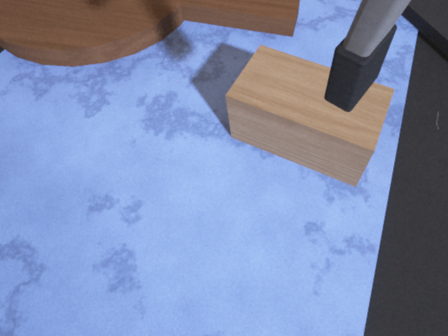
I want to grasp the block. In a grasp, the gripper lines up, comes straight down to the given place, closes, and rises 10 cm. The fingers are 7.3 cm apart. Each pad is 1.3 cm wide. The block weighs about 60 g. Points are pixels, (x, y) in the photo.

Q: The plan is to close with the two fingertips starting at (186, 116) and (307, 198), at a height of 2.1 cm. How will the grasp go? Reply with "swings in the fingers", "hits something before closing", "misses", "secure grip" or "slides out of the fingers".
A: misses
